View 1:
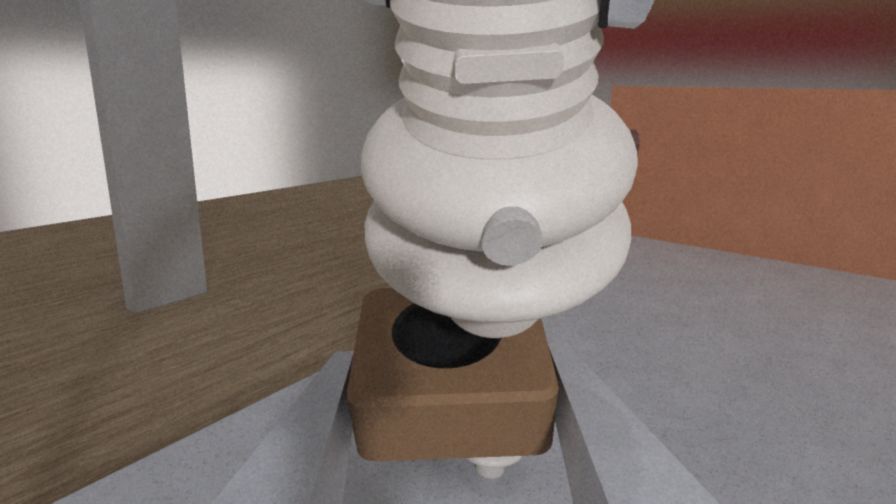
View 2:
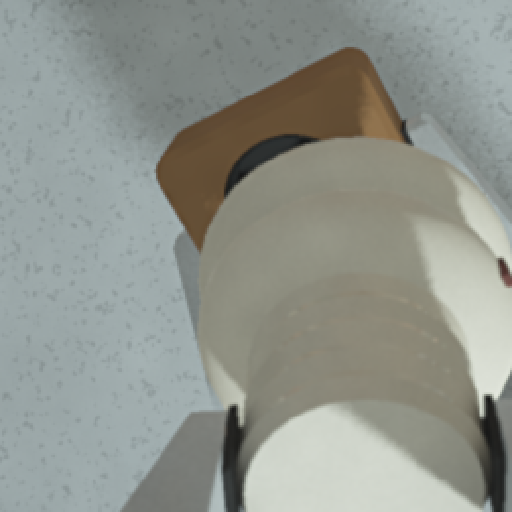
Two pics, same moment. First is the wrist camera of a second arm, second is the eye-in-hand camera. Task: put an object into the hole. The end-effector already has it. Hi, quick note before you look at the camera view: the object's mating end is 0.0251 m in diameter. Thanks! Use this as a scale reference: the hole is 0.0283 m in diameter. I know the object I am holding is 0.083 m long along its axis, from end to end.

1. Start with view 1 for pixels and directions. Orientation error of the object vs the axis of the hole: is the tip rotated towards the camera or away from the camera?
away
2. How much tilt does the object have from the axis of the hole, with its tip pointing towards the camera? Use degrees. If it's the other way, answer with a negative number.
-8
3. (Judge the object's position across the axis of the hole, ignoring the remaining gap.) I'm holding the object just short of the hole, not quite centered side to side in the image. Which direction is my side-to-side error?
Rightward.
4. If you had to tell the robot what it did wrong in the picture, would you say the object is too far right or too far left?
I'd say it's too far right.
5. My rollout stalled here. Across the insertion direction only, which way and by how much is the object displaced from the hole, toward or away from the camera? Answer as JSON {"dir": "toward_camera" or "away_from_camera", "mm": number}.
{"dir": "toward_camera", "mm": 4.9}
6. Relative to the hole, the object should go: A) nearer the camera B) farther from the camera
B
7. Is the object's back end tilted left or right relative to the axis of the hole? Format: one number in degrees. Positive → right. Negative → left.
-1
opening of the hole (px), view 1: [446, 328]
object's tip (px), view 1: [494, 301]
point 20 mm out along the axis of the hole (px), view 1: [444, 268]
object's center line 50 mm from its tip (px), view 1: [496, 120]
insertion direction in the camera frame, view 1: [0.04, 0.84, 0.54]
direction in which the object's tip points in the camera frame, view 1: [0.05, 0.76, 0.65]
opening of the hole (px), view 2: [293, 201]
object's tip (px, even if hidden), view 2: [353, 219]
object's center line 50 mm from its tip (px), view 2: [359, 359]
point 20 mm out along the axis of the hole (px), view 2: [285, 233]
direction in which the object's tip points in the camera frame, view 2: [-0.01, -0.46, 0.89]
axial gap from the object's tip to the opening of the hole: 13.2 mm
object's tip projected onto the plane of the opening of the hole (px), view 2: [355, 198]
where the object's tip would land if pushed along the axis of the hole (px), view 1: [493, 340]
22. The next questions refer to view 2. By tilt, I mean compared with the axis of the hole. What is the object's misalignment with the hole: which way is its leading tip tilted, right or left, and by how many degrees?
Left, 4 degrees
